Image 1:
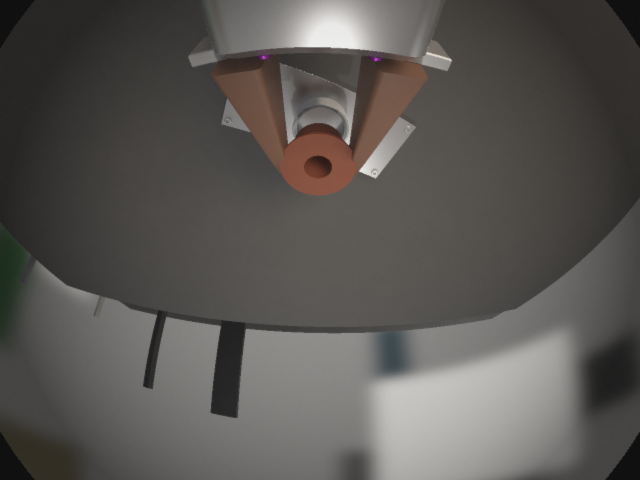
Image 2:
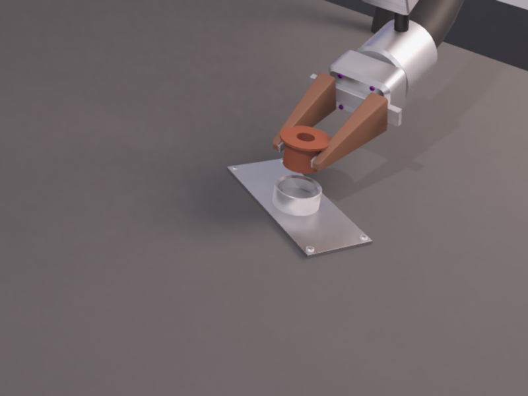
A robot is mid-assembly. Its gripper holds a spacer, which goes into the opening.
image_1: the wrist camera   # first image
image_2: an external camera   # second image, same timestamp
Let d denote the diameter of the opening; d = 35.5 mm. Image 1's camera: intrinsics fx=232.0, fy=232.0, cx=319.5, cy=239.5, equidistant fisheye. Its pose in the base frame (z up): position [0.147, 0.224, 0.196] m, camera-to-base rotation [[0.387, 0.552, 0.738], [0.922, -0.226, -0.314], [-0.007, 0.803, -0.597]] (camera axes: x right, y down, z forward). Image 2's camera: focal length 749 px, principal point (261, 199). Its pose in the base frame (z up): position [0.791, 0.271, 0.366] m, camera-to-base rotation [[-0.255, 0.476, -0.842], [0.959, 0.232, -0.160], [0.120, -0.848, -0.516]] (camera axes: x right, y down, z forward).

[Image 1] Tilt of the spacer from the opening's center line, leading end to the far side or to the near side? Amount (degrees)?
Far side, 0.1 degrees
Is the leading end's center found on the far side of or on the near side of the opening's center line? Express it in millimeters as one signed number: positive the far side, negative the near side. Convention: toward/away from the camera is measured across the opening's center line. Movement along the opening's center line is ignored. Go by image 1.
-0.1
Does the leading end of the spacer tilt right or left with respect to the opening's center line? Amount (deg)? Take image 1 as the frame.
Right, 0.1 degrees
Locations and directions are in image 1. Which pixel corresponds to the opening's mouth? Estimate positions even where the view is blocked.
(320, 130)
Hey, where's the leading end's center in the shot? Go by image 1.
(318, 144)
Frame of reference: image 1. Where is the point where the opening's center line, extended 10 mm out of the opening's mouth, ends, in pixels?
(320, 136)
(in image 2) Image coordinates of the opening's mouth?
(298, 186)
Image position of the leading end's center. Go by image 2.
(301, 164)
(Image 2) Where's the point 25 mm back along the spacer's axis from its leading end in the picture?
(305, 138)
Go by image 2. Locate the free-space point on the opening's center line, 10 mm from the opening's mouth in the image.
(300, 176)
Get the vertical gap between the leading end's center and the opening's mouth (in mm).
21.6 mm
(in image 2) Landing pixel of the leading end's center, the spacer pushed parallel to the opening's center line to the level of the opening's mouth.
(297, 185)
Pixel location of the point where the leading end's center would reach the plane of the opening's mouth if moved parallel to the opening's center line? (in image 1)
(319, 130)
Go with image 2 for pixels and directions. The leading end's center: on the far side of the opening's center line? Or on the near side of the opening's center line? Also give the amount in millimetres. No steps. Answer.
Far side, 0.7 mm
